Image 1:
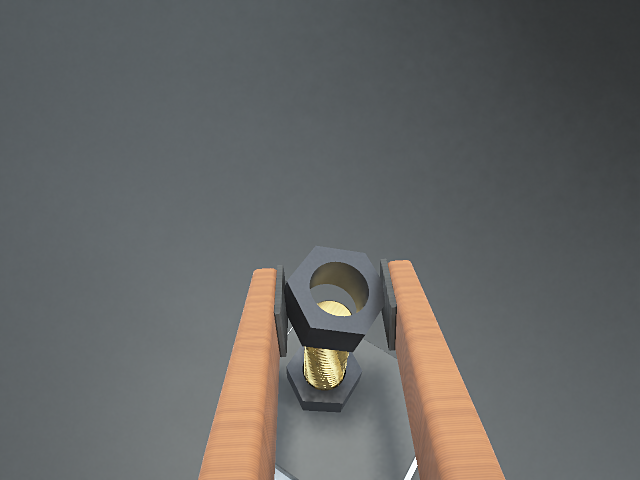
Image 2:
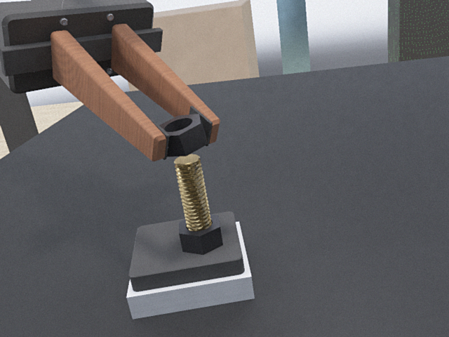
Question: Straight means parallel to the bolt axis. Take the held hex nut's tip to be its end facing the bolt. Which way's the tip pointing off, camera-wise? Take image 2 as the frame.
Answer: Away from the camera.
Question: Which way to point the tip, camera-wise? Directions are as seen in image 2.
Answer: Toward the camera.
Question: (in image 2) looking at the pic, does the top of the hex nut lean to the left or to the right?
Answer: left
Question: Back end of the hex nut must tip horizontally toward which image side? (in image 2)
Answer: Right
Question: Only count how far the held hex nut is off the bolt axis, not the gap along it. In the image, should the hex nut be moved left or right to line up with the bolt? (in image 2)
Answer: Left
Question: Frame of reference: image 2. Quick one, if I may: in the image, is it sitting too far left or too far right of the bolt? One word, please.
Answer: right
